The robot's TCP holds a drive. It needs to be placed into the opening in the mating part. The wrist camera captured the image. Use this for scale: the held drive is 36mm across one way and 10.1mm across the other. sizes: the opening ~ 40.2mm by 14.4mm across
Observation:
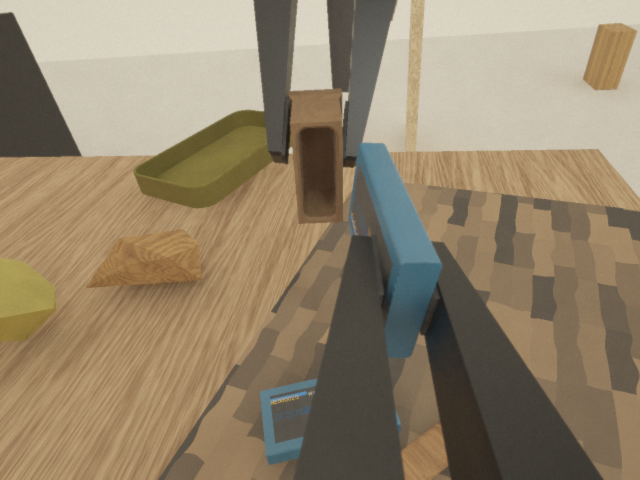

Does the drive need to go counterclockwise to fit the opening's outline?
Yes
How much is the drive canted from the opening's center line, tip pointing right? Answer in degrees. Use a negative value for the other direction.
-3.1
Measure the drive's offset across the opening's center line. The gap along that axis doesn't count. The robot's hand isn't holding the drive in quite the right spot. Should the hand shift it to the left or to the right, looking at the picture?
It should shift it to the left.
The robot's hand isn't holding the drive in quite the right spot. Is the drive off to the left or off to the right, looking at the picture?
It's off to the right.
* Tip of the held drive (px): (365, 186)
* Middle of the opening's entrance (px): (318, 176)
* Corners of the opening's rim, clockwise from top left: (297, 129), (335, 128), (337, 217), (304, 218)
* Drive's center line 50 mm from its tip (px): (393, 274)
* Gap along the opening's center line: 10.0 mm
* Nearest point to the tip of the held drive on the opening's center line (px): (319, 189)
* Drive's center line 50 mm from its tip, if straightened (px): (384, 274)
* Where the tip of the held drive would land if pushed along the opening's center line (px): (363, 174)
